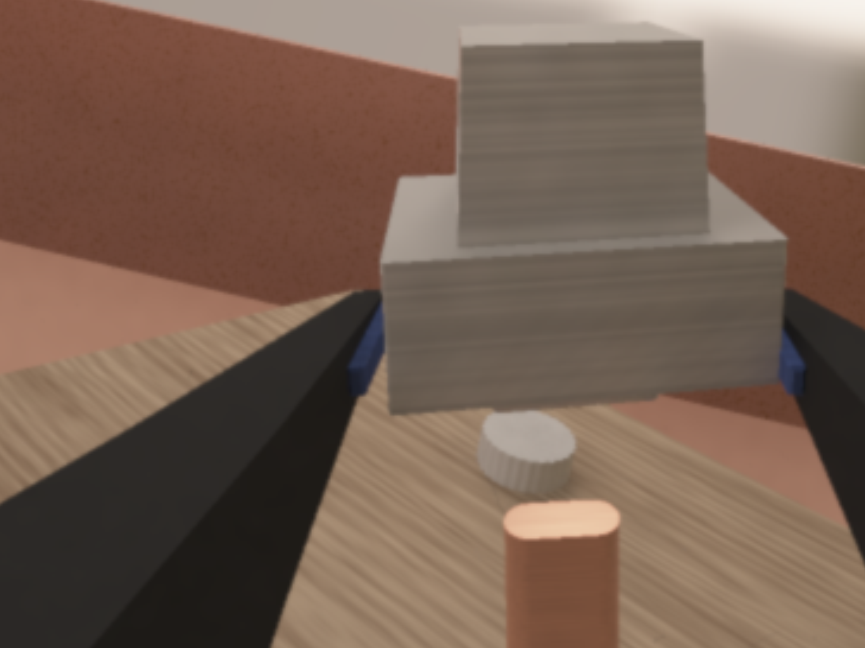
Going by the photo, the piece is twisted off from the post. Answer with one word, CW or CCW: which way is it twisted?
CCW
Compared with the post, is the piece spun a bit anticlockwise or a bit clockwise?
anticlockwise
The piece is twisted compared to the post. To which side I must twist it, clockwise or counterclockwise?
Clockwise
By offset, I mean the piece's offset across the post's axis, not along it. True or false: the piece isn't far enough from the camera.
True
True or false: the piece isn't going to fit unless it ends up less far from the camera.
False
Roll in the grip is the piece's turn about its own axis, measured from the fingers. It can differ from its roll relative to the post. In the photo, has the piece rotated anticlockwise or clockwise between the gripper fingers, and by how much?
It has rotated 8.0° anticlockwise between the fingers.
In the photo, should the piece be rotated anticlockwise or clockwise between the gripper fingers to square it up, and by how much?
It should be rotated 8.0° clockwise between the fingers.
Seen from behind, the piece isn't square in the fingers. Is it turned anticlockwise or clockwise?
anticlockwise
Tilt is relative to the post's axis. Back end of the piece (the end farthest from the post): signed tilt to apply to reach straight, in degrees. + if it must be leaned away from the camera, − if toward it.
4.2°
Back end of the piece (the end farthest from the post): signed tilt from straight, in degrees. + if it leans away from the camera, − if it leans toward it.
-4.2°
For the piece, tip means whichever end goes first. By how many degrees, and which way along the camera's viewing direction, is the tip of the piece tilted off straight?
4.2° away from the camera
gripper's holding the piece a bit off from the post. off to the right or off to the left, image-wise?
to the right
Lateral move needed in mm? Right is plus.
-1.5 mm
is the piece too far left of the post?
no
